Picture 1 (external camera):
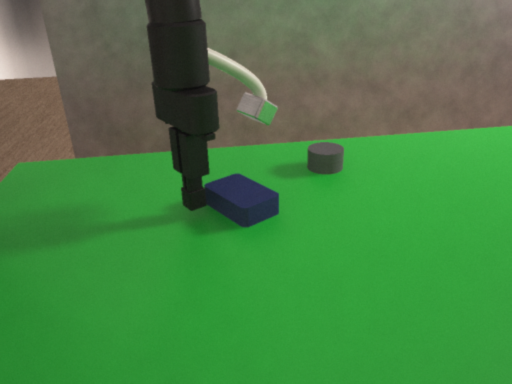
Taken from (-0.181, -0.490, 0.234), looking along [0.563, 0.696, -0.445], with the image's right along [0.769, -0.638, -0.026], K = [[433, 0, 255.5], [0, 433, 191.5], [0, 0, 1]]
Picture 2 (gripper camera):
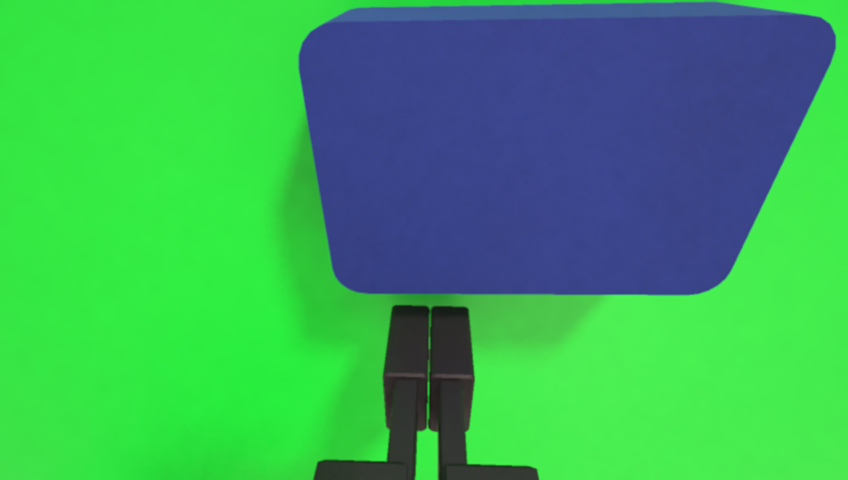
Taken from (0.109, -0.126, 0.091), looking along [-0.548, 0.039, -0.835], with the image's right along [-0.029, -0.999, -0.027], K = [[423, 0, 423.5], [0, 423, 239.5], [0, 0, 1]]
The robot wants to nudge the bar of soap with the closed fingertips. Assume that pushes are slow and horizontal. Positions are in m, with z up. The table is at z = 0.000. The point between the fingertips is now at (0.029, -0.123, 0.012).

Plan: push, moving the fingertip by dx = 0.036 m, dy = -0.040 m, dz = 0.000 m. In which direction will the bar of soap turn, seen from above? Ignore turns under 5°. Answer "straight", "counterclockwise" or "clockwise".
counterclockwise

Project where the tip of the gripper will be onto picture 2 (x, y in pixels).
(615, 208)

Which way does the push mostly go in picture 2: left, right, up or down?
right

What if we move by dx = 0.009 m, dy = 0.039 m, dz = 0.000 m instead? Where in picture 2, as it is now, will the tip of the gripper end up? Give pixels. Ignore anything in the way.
(272, 306)

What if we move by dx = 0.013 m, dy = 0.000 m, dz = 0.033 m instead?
(425, 414)
